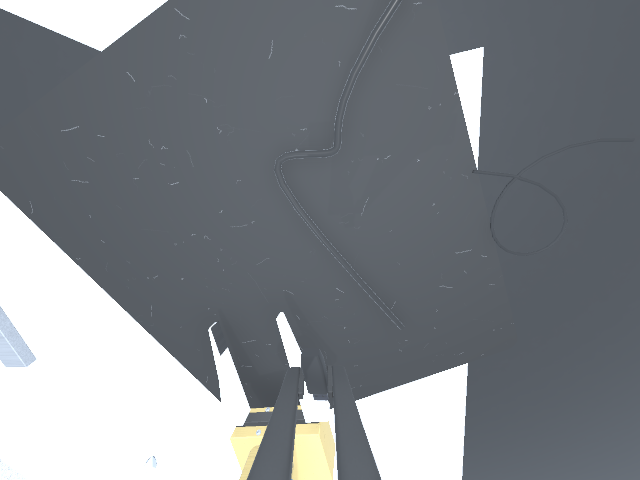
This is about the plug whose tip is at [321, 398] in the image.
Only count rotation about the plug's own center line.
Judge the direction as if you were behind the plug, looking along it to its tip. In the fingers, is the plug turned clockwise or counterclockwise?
clockwise
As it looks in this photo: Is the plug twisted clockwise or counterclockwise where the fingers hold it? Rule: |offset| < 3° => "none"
clockwise
